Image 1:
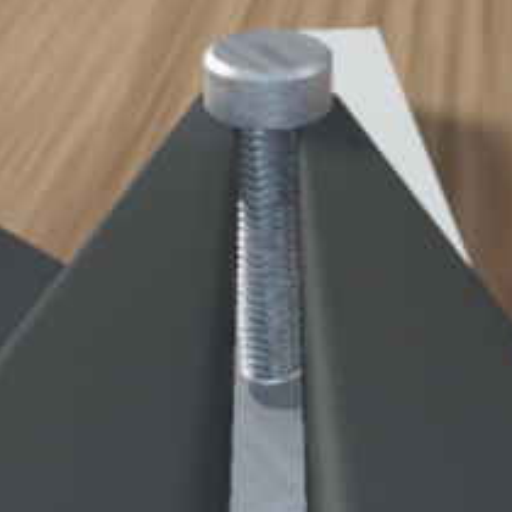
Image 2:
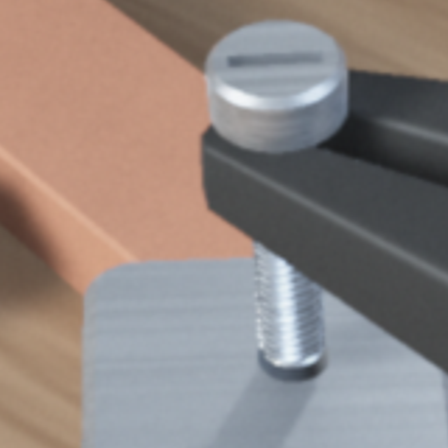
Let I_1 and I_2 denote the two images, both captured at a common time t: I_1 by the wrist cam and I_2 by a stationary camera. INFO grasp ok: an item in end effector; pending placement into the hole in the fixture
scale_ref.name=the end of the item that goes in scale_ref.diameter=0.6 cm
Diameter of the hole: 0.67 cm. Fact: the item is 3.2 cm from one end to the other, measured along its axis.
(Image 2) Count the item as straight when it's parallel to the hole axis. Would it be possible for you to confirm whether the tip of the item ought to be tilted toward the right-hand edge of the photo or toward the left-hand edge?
It ought to be tilted toward the left-hand edge.

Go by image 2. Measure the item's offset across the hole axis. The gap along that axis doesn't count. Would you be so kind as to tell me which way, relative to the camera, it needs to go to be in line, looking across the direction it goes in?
Away from the camera
